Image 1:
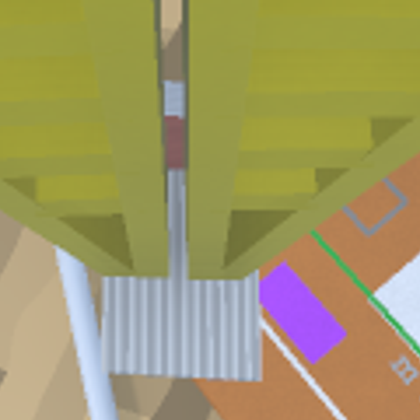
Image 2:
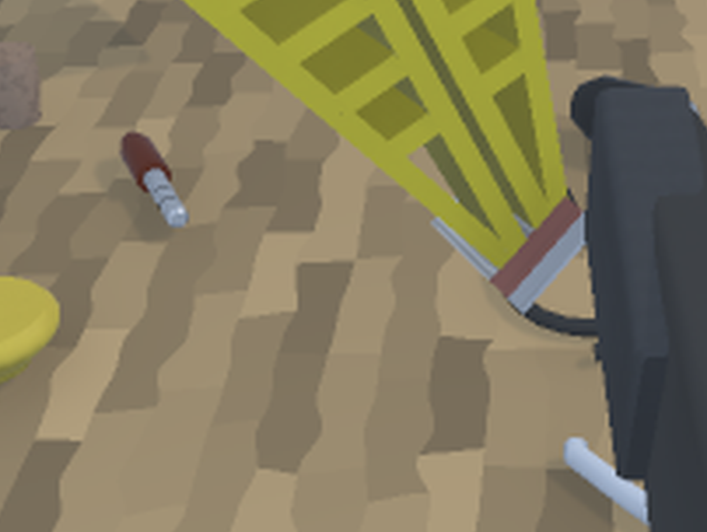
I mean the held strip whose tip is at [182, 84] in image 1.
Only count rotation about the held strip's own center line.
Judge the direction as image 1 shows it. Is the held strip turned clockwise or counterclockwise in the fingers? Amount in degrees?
16° clockwise
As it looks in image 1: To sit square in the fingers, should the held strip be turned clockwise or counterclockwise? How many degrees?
16° counterclockwise
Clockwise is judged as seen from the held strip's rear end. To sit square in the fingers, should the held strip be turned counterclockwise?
Yes
